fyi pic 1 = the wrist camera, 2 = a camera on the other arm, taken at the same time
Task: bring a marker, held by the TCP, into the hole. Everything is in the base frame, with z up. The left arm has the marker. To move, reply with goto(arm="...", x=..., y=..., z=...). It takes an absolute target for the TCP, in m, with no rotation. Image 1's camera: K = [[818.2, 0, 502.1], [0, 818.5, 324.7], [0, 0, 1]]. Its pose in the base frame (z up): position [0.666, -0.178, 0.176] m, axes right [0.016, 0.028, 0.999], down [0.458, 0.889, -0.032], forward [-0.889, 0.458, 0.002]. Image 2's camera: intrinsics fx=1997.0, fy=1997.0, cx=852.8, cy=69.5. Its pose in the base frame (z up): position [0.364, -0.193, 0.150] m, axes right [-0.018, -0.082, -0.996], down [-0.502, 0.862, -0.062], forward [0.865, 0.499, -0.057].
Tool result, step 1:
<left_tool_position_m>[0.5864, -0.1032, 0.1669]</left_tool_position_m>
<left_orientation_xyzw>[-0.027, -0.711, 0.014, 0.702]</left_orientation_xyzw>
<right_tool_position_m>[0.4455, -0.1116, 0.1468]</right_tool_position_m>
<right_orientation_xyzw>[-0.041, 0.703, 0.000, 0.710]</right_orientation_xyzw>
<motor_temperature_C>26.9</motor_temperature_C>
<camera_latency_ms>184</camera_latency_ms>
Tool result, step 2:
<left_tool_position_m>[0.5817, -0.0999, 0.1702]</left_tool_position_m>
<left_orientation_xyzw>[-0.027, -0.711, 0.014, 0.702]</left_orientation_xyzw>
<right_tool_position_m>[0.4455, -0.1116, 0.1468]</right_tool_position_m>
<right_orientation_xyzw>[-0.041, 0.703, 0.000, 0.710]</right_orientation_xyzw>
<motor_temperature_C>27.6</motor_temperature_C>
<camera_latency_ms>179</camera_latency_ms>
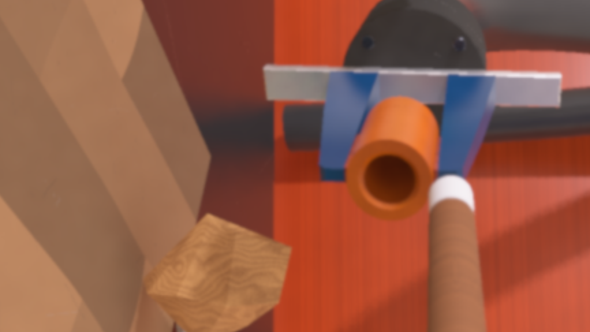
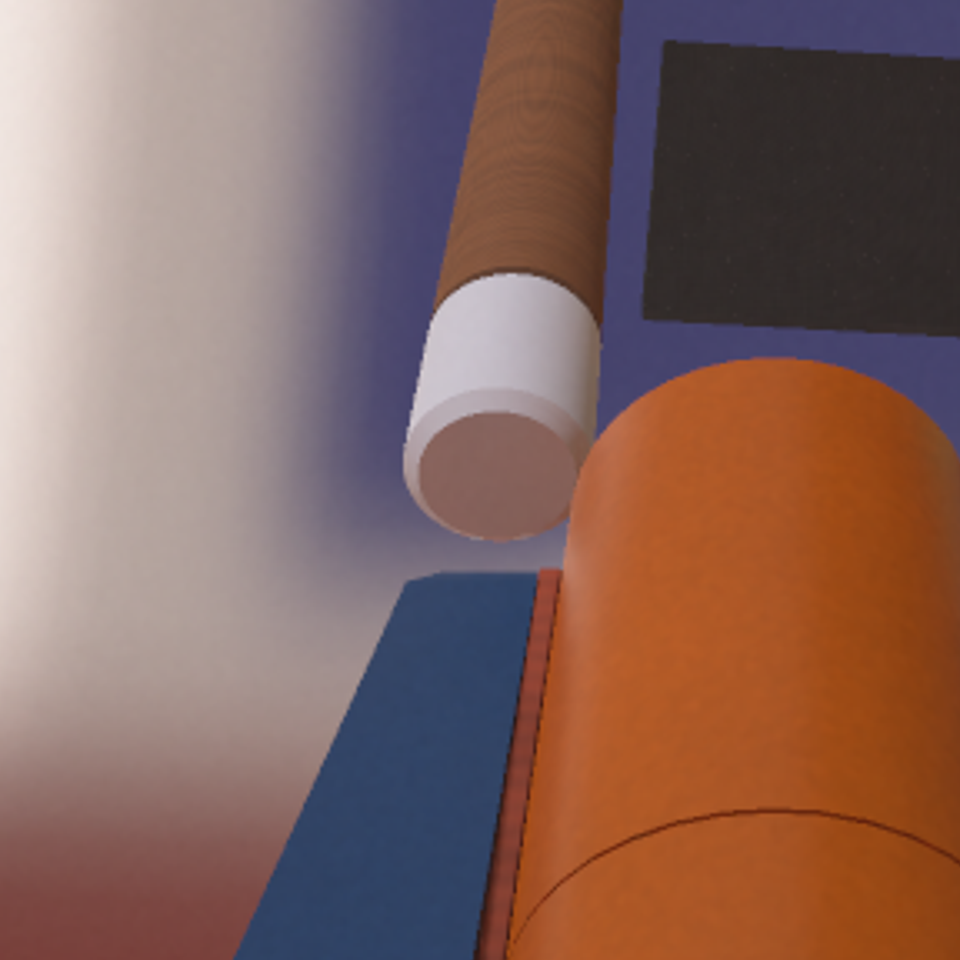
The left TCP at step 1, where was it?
[0.5864, -0.1032, 0.1669]
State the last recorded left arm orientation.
[-0.027, -0.711, 0.014, 0.702]
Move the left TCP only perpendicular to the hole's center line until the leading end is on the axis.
goto(arm="left", x=0.5820, y=-0.1022, z=0.1536)
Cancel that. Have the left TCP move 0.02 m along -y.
goto(arm="left", x=0.5817, y=-0.1199, z=0.1702)
